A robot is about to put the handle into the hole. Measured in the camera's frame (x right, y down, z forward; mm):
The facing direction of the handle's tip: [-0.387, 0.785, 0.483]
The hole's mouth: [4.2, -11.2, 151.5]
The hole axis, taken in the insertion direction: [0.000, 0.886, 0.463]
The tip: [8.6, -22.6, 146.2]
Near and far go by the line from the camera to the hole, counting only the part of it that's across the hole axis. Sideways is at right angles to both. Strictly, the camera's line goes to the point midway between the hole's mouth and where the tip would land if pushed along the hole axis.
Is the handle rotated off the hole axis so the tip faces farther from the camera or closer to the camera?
farther

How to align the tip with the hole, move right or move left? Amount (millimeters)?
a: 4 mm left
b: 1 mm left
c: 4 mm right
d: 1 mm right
a

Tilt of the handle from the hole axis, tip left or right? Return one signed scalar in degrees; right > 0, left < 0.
-23

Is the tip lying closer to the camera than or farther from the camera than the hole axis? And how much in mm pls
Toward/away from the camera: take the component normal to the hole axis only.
farther, 1 mm
